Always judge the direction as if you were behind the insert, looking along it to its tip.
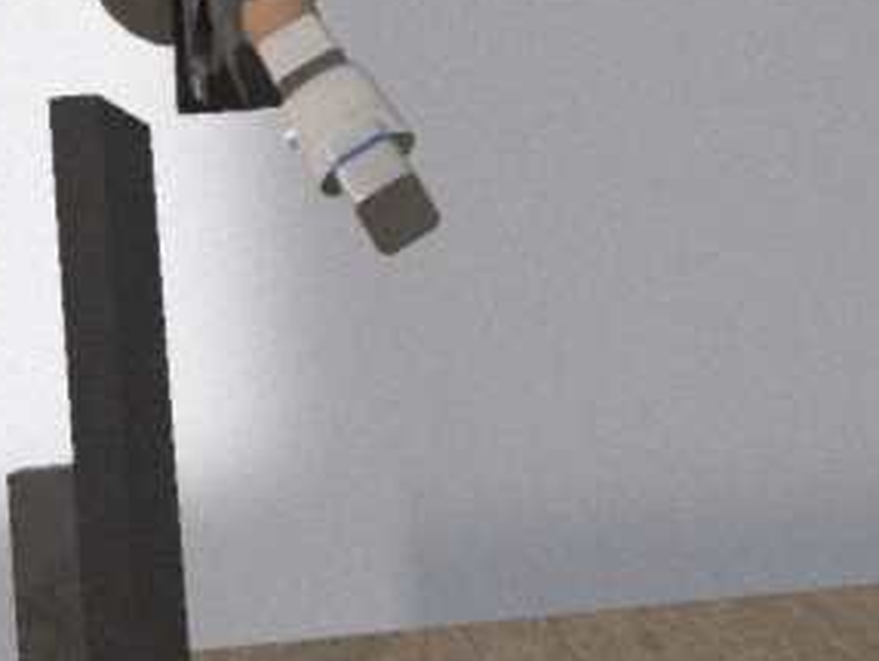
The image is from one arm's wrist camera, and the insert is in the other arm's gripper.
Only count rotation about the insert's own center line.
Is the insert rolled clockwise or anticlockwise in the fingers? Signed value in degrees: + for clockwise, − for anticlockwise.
29
